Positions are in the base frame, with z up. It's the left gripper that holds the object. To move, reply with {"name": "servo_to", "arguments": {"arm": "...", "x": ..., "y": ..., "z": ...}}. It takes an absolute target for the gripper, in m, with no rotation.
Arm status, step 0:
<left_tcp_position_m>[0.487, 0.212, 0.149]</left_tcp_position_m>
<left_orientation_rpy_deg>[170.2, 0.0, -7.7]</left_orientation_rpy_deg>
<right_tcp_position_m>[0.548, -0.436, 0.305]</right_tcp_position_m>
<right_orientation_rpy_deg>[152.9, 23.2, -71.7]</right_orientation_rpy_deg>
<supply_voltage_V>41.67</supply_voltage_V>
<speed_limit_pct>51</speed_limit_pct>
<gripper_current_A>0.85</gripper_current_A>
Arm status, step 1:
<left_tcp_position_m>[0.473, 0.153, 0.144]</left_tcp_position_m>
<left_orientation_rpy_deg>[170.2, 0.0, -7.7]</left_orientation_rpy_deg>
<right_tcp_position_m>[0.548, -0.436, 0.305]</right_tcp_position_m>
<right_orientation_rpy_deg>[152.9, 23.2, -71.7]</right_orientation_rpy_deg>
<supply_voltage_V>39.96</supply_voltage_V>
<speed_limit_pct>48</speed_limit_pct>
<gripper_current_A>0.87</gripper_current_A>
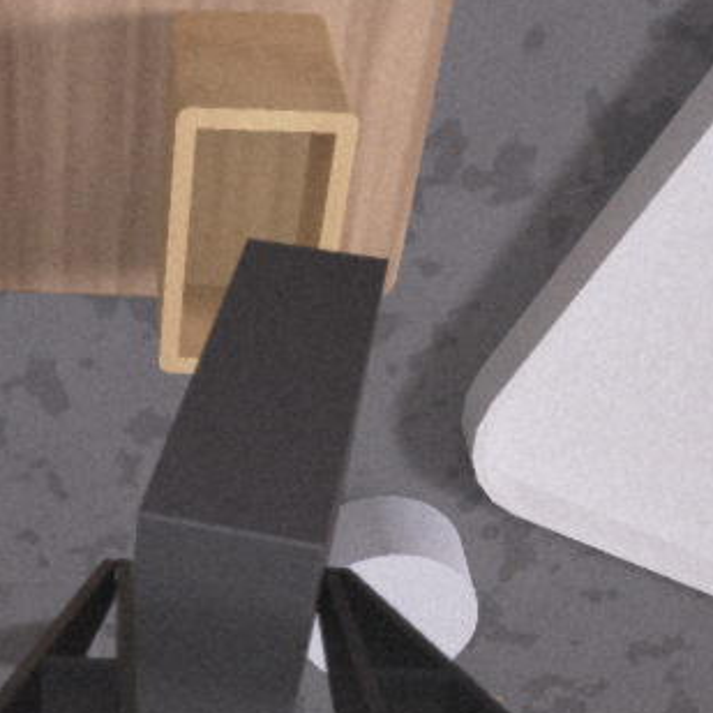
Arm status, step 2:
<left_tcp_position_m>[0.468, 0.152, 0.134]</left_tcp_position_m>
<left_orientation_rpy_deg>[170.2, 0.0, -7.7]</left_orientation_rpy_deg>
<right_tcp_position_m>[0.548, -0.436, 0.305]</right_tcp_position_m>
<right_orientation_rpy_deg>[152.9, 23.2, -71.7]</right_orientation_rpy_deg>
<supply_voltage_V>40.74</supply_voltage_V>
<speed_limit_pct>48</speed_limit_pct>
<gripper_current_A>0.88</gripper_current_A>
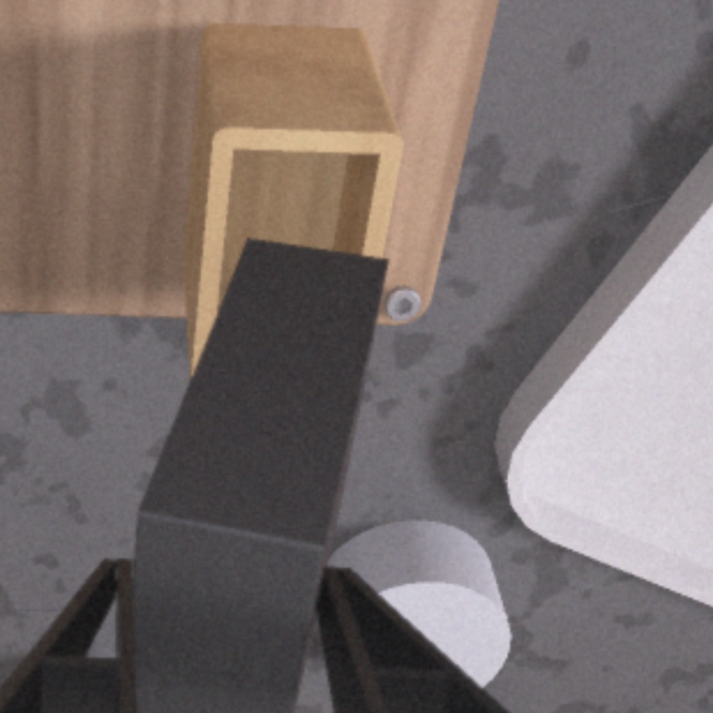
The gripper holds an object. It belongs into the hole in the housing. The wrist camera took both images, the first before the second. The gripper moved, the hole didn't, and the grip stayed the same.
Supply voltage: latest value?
40.74 V

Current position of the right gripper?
[0.548, -0.436, 0.305]

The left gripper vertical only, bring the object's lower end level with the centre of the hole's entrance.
{"name": "servo_to", "arguments": {"arm": "left", "x": 0.468, "y": 0.152, "z": 0.115}}

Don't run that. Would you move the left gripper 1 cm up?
{"name": "servo_to", "arguments": {"arm": "left", "x": 0.468, "y": 0.152, "z": 0.144}}
